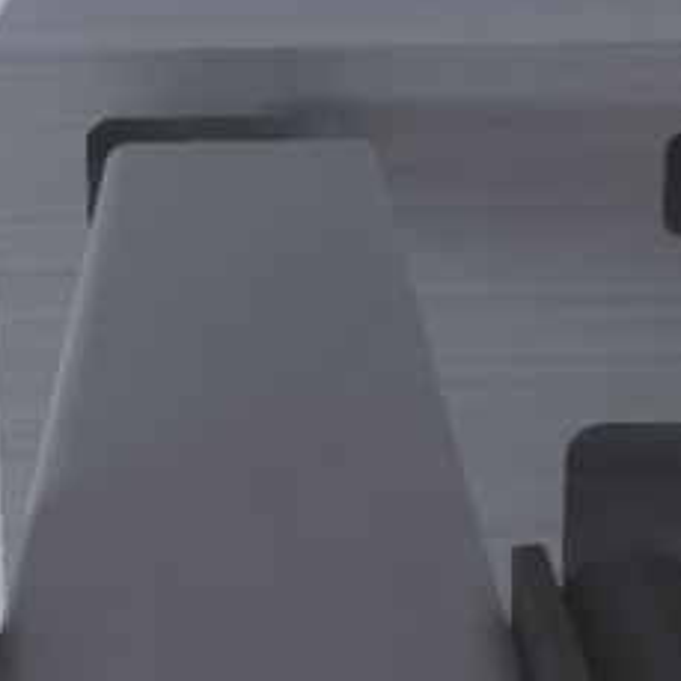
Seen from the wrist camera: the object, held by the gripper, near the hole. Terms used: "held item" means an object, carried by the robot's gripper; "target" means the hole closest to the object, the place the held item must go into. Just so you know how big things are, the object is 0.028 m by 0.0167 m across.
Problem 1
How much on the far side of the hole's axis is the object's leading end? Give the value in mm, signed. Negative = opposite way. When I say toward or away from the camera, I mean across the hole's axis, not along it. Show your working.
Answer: Tip at (243, 218), hole at (215, 191)
Gap along the axis ≈ 17.2 mm
Pushed straight in, it lands at (241, 162)
Its miss has a component of 29.5 px toward the camera
Scale that way ≈ 8.31 px/mm
Offset = 29.5 / 8.31 = 3.5 mm
So: -3.5
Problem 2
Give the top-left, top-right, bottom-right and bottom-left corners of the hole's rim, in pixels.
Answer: (84, 118), (343, 114), (344, 263), (90, 267)
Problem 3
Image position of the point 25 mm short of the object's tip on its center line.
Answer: (245, 324)
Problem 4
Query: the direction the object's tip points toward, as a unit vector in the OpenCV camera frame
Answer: [0.00, -0.21, 0.98]
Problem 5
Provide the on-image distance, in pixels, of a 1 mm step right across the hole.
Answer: 8.8
